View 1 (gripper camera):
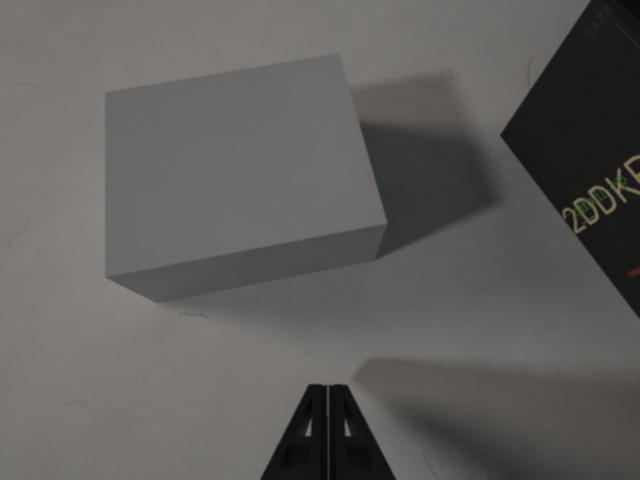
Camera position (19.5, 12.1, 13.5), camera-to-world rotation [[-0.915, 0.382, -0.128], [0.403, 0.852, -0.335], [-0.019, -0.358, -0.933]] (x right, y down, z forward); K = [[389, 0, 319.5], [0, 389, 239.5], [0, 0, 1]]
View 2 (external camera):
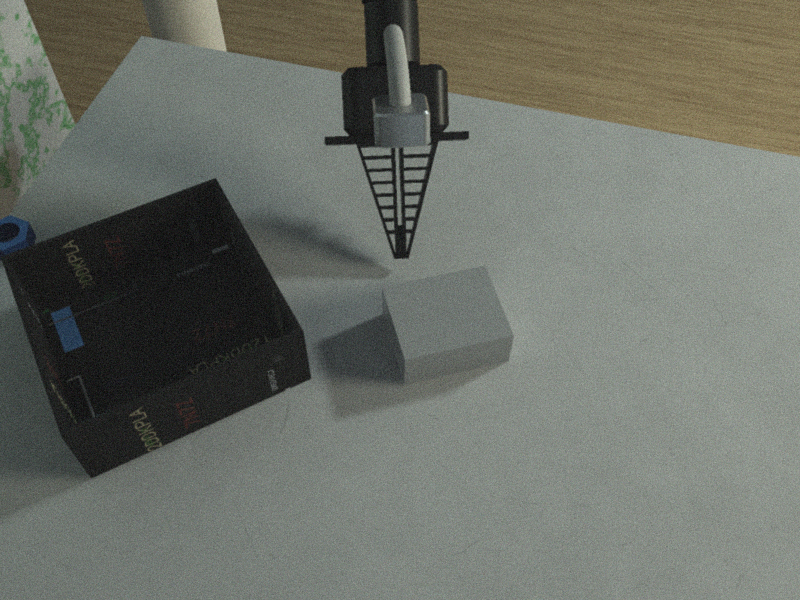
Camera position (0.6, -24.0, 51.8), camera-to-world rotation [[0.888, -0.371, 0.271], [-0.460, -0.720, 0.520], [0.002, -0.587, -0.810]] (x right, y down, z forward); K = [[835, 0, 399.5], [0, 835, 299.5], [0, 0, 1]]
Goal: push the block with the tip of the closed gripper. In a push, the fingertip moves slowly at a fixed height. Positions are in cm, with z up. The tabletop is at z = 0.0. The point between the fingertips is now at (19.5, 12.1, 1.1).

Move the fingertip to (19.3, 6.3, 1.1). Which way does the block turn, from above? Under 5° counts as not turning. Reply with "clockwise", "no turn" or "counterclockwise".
no turn
